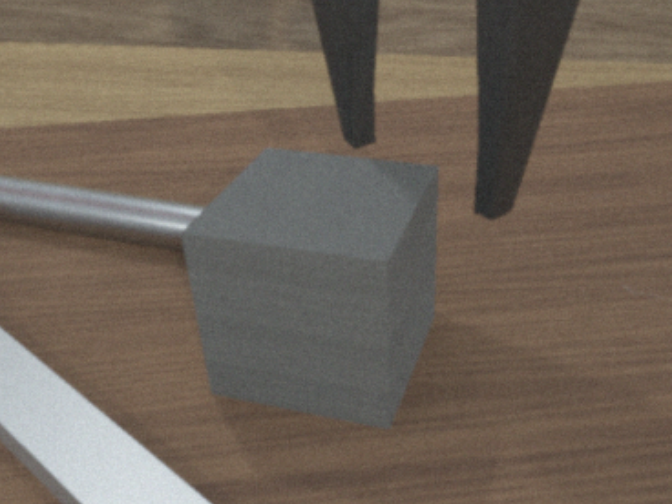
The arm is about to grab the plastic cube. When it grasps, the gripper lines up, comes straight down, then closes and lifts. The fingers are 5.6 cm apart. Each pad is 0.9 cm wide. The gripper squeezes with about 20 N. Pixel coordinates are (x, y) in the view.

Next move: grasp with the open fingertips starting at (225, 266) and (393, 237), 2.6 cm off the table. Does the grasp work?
No
